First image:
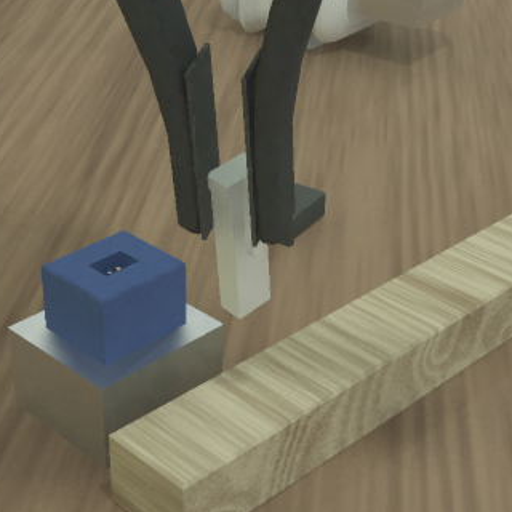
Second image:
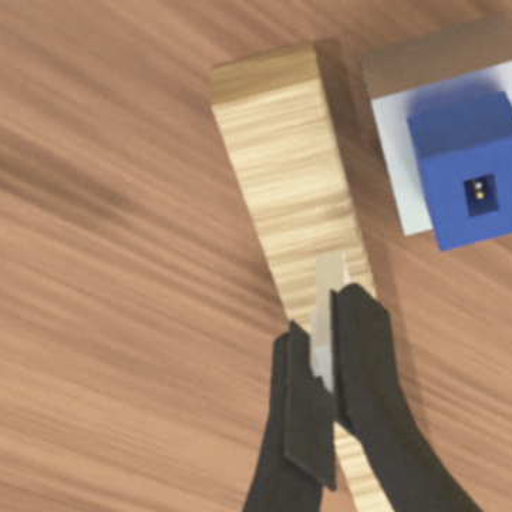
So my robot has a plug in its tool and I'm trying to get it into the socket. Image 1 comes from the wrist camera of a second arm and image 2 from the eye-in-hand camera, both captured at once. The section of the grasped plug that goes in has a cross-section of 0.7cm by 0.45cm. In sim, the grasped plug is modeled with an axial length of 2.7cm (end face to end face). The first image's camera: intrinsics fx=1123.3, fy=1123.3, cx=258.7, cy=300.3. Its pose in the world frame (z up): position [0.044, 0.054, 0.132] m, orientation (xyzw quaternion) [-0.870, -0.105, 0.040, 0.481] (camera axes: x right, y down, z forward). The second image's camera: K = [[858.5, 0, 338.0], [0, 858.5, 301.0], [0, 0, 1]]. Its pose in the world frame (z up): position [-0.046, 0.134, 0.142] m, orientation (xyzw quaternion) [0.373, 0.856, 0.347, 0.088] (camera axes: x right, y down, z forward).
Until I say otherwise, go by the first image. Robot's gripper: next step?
Swing the plug's back end 5° to the right and 8° away from the viewer, pivoting on its tip. Turn it 2° anticlockwise, as seen from its back end. Move the plug 22.6 mm to the left and 15.0 mm away from the viewer. Then guide it straight in.
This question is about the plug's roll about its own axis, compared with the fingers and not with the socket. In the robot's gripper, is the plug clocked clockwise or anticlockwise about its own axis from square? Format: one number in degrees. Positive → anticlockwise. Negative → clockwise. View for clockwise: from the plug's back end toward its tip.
-29
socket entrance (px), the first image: (113, 263)
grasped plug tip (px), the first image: (246, 304)
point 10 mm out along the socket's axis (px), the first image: (111, 213)
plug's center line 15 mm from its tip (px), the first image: (240, 232)
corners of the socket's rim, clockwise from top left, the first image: (87, 265), (120, 250), (139, 261), (106, 276)
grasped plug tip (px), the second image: (333, 269)
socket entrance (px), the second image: (481, 195)
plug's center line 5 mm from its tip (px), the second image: (334, 285)
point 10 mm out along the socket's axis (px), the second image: (496, 233)
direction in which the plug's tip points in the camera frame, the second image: [-0.03, -0.55, 0.84]
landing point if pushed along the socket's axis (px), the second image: (333, 266)
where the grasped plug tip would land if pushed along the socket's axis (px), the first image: (245, 307)
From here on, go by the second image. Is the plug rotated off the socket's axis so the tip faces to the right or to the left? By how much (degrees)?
right, 2°
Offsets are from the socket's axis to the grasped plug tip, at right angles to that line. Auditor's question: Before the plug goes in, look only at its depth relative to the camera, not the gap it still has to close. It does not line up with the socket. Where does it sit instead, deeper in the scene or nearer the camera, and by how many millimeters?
Deeper in the scene, 5.8 mm
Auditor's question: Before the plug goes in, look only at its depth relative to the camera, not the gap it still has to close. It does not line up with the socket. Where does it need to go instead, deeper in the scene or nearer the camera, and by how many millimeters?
Nearer the camera, 5.8 mm
